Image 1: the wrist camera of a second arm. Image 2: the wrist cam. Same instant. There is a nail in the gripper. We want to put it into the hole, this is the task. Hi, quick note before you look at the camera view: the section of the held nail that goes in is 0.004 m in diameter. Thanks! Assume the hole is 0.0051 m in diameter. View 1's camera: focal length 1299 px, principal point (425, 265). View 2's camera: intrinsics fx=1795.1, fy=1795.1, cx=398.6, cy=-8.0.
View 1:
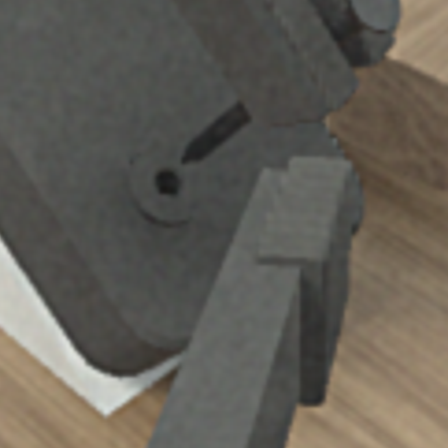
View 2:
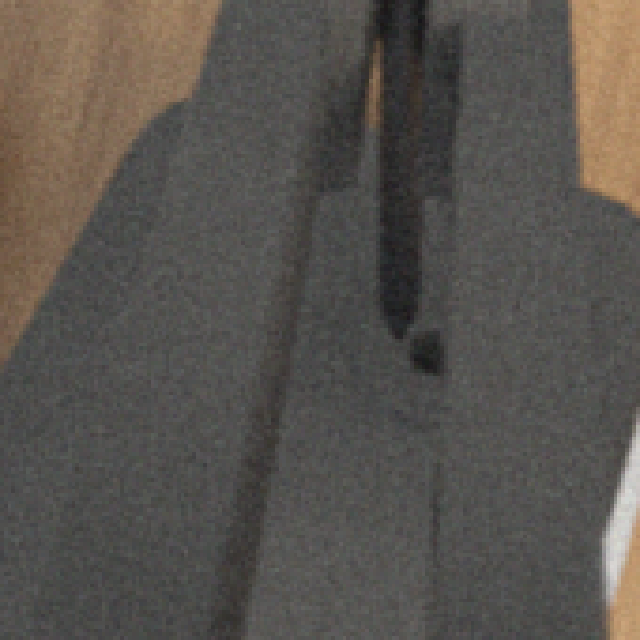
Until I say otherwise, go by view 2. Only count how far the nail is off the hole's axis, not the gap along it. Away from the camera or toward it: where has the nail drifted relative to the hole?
Toward it
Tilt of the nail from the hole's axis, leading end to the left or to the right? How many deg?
1° right
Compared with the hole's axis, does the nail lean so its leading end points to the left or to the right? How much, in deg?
1° right
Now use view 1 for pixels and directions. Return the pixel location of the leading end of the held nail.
(182, 162)
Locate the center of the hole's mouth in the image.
(169, 182)
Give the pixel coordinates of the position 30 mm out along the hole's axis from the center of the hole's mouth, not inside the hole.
(239, 126)
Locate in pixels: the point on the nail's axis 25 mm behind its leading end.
(242, 112)
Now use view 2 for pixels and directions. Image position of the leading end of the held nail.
(398, 340)
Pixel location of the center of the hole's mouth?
(434, 348)
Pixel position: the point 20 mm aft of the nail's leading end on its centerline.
(400, 216)
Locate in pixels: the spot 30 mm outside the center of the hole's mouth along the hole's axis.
(451, 158)
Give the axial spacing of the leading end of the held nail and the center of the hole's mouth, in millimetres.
2
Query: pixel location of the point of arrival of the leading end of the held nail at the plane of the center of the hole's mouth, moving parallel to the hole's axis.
(397, 354)
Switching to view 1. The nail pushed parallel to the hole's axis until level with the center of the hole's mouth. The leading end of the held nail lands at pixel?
(177, 166)
